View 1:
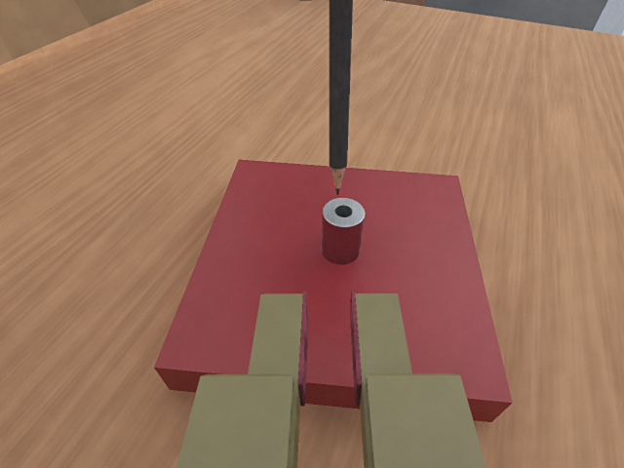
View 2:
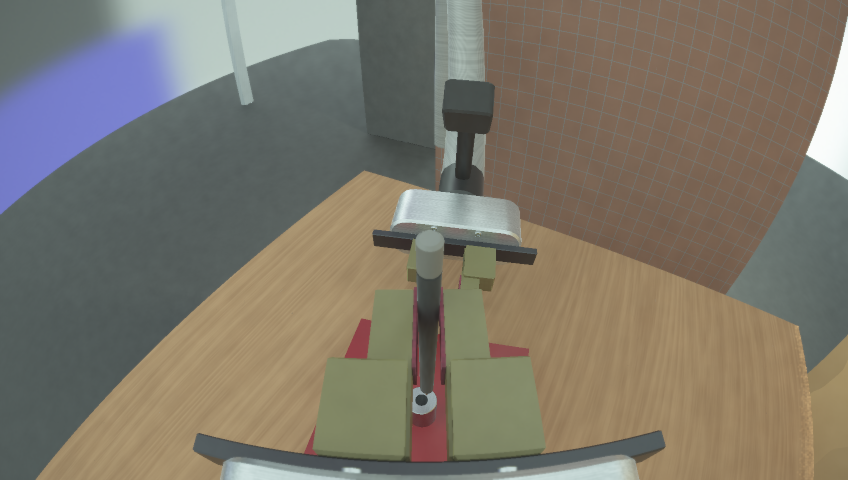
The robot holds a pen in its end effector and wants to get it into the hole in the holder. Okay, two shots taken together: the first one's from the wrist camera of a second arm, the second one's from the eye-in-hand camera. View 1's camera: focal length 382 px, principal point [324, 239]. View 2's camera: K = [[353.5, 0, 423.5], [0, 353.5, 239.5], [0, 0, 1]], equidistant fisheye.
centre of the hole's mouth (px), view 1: [343, 211]
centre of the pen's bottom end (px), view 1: [337, 194]
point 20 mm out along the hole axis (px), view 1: [346, 176]
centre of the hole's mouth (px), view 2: [421, 400]
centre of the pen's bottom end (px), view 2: [426, 394]
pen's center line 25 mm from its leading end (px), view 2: [426, 382]
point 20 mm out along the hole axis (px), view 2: [420, 387]
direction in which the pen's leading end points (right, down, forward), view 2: [0.00, 0.66, 0.75]
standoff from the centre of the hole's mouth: 9.8 mm
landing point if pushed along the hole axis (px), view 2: [426, 400]
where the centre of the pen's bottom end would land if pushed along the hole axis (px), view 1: [336, 211]

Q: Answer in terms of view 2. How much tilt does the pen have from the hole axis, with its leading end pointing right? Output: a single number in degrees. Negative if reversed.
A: -1

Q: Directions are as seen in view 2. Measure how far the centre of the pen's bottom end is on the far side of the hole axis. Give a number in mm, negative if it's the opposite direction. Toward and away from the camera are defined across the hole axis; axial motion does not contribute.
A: -0.6

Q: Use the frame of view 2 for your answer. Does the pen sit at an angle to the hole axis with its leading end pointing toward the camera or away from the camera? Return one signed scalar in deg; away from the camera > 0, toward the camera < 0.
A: 7
